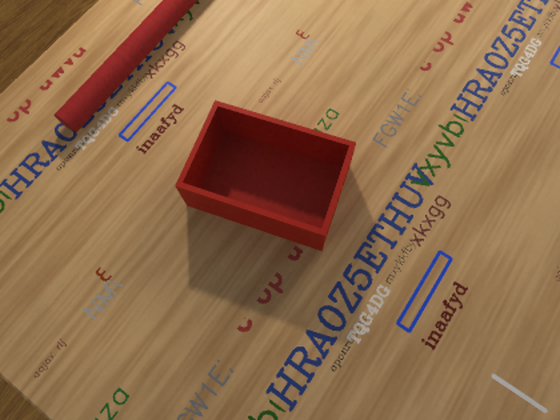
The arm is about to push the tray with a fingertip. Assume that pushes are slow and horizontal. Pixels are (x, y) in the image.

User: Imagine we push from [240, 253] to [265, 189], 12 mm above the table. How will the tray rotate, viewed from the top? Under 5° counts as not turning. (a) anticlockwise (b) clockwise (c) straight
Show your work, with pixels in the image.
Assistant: In the image, it goes mostly up.
The center of mass is at [268, 177].
The push's line passes through the center of mass.
Pushing up, through the center of mass, slides it with almost no turn.
Answer: c
